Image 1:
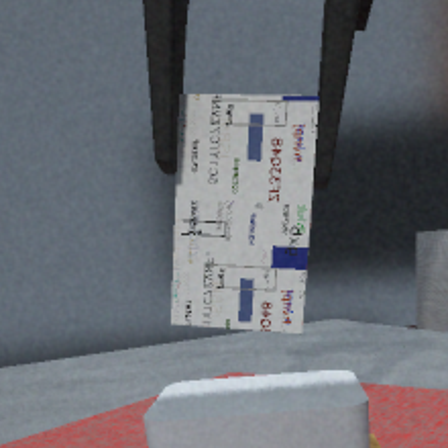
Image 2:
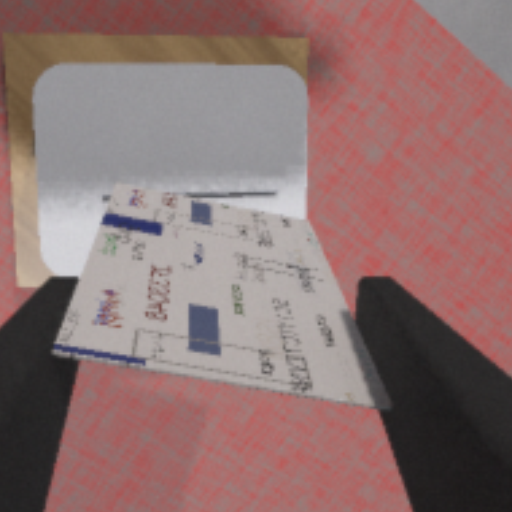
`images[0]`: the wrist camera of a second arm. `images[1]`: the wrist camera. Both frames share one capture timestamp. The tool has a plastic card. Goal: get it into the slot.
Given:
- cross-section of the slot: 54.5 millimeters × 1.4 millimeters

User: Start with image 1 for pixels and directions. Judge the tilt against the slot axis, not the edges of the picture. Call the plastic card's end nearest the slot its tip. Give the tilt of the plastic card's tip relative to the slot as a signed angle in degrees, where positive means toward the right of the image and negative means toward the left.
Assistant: -9°
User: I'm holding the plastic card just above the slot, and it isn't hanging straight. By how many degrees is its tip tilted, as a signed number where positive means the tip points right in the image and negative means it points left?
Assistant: -9°
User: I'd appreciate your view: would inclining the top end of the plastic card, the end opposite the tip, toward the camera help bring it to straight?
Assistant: Yes
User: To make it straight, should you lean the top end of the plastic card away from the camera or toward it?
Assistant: toward
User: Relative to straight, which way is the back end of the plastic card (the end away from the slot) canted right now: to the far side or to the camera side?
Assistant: Far side
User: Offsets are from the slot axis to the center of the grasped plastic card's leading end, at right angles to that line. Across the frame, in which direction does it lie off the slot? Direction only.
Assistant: left
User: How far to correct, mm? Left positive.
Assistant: -2 mm
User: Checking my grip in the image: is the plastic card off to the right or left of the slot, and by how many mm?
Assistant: Left, 2 mm
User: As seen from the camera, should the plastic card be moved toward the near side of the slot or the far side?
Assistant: far
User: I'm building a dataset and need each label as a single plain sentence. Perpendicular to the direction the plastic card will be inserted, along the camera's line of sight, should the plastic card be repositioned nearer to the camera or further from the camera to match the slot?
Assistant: It should be repositioned further from the camera.
